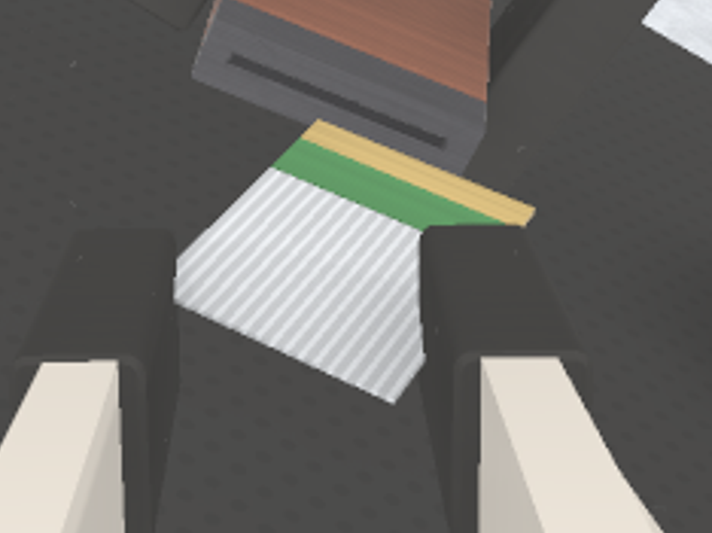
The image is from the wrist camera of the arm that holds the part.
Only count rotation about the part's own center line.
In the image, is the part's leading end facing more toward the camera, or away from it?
away
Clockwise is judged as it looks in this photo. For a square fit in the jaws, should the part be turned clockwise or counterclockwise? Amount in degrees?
counterclockwise, 11 degrees
